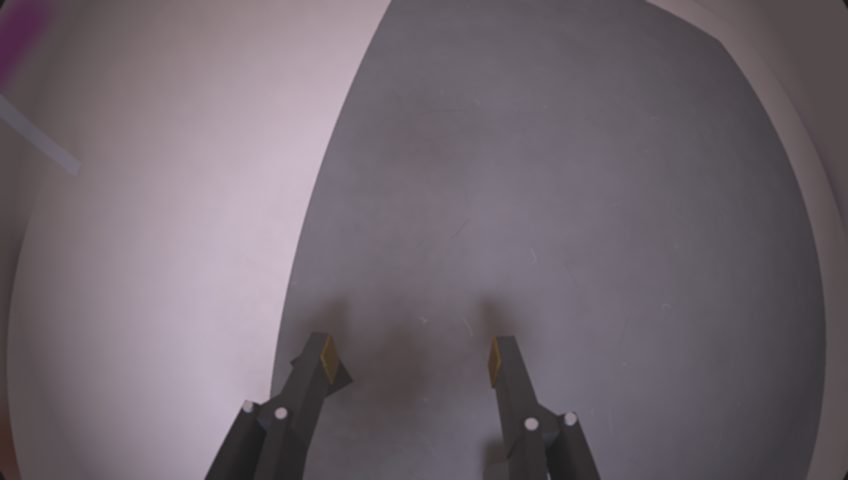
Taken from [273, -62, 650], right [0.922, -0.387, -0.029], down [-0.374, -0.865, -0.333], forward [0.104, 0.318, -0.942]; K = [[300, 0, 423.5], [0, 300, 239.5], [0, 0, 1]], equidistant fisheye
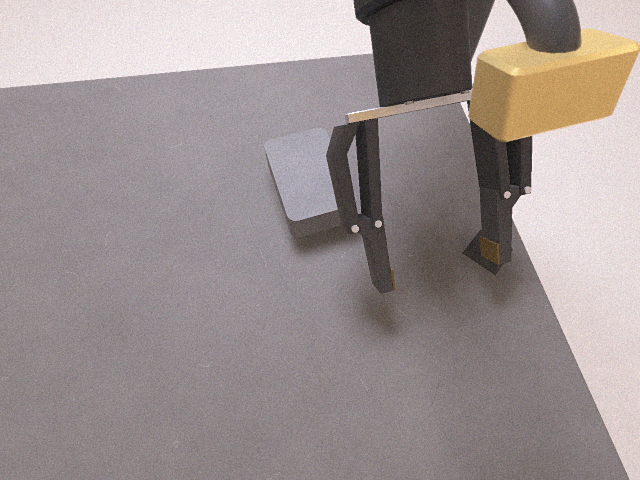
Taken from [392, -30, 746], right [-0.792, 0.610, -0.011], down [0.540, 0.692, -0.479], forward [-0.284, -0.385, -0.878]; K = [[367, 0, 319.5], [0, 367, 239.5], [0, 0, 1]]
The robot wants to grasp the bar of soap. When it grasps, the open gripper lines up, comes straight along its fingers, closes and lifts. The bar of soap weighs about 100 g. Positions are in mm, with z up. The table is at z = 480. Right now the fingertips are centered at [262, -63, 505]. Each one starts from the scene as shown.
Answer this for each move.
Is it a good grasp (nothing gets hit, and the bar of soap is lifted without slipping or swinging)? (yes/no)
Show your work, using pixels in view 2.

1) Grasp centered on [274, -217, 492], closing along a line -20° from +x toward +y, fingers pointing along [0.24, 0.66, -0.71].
Open fingertips: [259, 170] and [340, 150]
Their height above the table: 12 mm
Way in: clear.
The fingers overlap it by 24 mm from their tips.
Width at the pads: 56 mm
Once gripped, the pads press on it head-on.
Weight: about 100 g
Center of mass: [308, 180]
The pads can hold that.
Answer: yes

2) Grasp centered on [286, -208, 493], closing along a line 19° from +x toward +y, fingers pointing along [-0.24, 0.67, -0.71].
Open fingertips: [269, 201] and [318, 144]
Their height above the table: 13 mm
Way in: a finger hits the bar of soap at [309, 130].
Answer: no

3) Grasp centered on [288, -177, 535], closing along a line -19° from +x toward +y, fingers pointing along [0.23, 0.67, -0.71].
Open fingertips: [264, 177] and [361, 151]
Their height above the table: 55 mm
Way in: clear.
Between the pads: nothing. They close 31 mm short of it.
Answer: no

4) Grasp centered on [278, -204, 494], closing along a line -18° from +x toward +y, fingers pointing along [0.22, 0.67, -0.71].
Open fingertips: [263, 181] and [345, 158]
Their height above the table: 14 mm
Way in: clear.
The fingers overlap it by 27 mm from their tips.
Width at the pads: 57 mm
Once gripped, the pads press on it head-on.
Weight: about 100 g
Center of mass: [308, 180]
The pads can hold that.
Answer: yes

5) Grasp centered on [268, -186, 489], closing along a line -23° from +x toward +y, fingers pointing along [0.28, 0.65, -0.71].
Open fingertips: [284, 189] and [367, 172]
Their height above the table: 9 mm
Way in: a finger hits the bar of soap at [265, 152].
Answer: no

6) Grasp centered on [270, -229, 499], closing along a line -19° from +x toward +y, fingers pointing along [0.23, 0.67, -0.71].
Open fingertips: [254, 155] and [334, 134]
Their height above the table: 19 mm
Way in: clear.
The fingers overlap it by 10 mm from their tips.
Width at the pads: 56 mm
Once gripped, the pads press on it head-on.
Weight: about 100 g
Center of mass: [308, 180]
The pads can hold that.
Answer: yes

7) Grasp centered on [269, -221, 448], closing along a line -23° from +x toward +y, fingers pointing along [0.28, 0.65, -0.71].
Open fingertips: [268, 192] and [340, 177]
Their height above the table: -32 mm
Way in: a finger hits the table at [253, 136].
Answer: no

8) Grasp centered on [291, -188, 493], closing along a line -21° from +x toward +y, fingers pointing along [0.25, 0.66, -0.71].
Open fingertips: [260, 200] and [346, 179]
Their height above the table: 13 mm
Way in: clear.
The fingers overlap it by 28 mm from their tips.
Width at the pads: 57 mm
Once gripped, the pads press on it head-on.
Weight: about 100 g
Center of mass: [308, 180]
The pads can hold that.
Answer: yes
